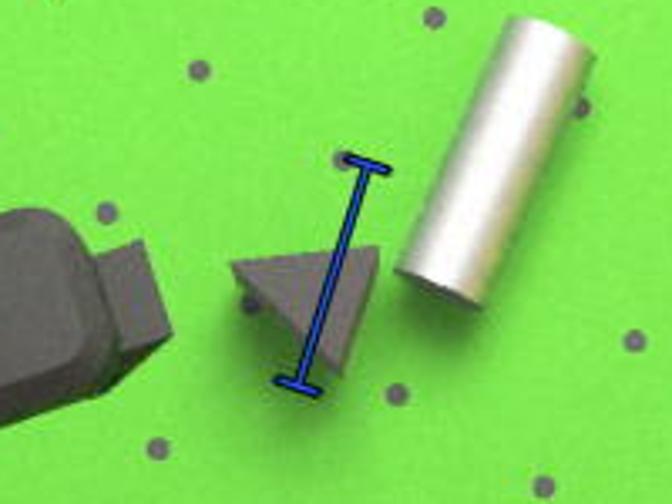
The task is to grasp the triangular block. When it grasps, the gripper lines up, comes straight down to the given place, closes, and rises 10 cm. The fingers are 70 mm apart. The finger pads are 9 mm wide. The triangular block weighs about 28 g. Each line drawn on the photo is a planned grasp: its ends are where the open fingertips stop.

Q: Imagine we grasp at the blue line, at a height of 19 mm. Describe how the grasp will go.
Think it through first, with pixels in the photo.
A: Open fingertips: (297, 386) and (367, 164)
Way in: clear.
The fingers overlap it by 23 mm from their tips.
Width at the pads: 30 mm
Once gripped, the pads press on it about 25° from head-on.
Weight: about 28 g
Center of mass: (317, 300), 2 mm horizontally from the middle of where it's gripped
The pads can hold that.
Answer: It's held firmly, and lifts cleanly.
